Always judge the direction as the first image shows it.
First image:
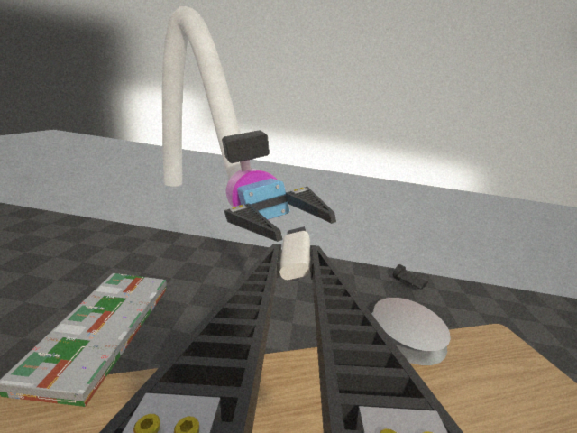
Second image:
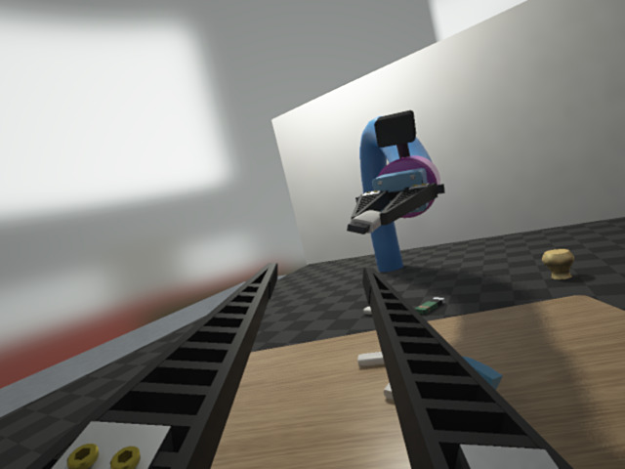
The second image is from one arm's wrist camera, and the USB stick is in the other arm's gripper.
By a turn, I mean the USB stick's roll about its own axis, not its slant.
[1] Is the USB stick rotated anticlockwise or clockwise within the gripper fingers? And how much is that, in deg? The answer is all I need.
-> Anticlockwise, 18°
